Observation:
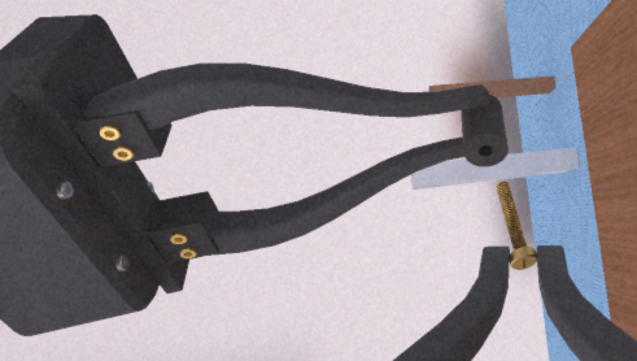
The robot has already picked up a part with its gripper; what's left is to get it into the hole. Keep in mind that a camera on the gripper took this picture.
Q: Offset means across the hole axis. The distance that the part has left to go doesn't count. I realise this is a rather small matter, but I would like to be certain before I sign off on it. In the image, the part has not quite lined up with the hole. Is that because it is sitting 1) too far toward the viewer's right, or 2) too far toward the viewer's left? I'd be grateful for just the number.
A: 1

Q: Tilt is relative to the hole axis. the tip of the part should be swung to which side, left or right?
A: right

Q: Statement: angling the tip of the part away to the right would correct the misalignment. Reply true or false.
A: true

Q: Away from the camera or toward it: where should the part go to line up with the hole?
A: Away from it

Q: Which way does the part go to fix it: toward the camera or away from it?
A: Away from the camera, 7.6 mm.

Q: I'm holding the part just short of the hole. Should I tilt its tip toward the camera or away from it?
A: Away from the camera.

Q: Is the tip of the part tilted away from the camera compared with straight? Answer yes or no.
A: no
